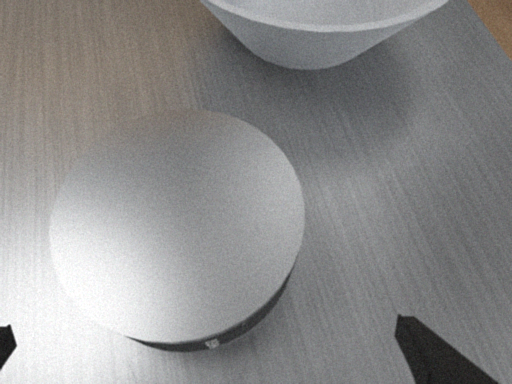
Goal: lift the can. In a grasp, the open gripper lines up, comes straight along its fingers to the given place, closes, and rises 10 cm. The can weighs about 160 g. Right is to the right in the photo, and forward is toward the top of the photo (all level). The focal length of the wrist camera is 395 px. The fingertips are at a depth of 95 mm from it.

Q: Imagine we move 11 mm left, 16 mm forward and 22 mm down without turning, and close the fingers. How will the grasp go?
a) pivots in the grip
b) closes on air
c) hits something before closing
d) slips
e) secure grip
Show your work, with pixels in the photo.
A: Open fingertips: [31, 287] and [328, 281]
Their height above the table: 36 mm
Way in: clear.
The fingers overlap it by 3 mm from their tips.
They meet a corner or a slope.
That's too steep for friction to hold.
Answer: d
